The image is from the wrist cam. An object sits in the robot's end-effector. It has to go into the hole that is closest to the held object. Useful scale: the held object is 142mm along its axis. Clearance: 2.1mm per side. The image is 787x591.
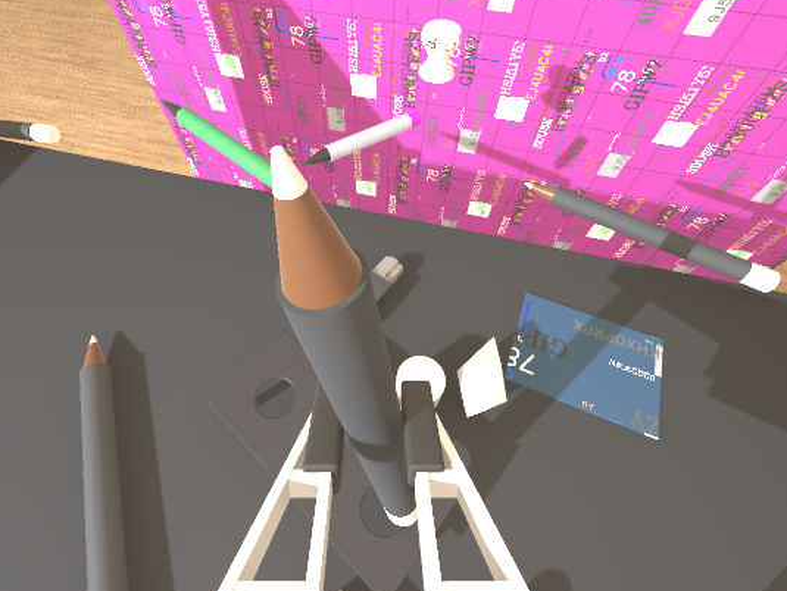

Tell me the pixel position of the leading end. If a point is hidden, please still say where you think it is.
x=403, y=505
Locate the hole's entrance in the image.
x=383, y=508
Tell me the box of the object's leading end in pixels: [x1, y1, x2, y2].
[388, 489, 418, 523]
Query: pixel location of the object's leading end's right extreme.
x=418, y=505
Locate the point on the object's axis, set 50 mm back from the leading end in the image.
x=386, y=458
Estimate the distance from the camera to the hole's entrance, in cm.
17.9 cm
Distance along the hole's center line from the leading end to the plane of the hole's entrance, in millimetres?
Can't tell exactly from nearly end-on: about 0 to 15 mm. A look from the side would settle it.
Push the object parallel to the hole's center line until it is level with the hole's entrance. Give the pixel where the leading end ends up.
x=401, y=507
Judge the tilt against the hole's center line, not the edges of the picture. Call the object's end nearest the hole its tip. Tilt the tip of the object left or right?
Left
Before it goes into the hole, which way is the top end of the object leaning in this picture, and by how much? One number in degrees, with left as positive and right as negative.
8.0°
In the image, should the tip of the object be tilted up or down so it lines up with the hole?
up
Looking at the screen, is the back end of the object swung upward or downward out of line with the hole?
upward
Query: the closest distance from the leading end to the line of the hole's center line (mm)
7 mm
